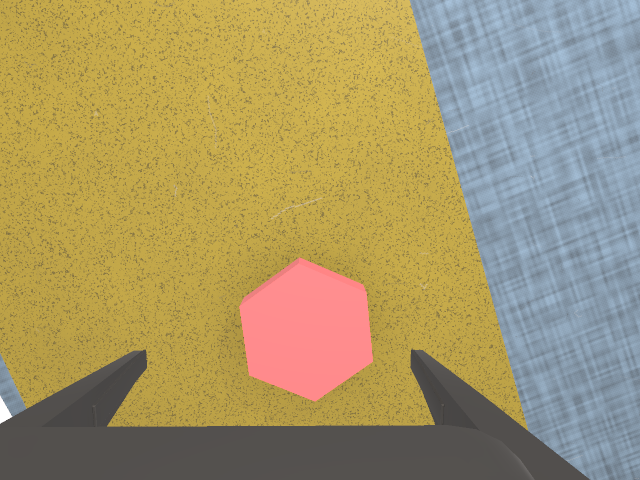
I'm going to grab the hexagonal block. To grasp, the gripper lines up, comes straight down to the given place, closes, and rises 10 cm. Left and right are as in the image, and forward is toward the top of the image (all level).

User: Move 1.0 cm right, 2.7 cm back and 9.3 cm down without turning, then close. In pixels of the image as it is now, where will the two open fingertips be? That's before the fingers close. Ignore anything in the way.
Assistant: (231, 333) and (389, 333)

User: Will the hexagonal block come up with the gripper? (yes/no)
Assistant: yes

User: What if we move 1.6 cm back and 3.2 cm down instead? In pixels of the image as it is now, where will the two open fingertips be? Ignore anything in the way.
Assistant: (178, 364) and (391, 363)

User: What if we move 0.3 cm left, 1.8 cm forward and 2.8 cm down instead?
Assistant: (162, 281) and (387, 281)

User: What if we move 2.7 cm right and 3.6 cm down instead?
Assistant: (247, 320) and (457, 320)
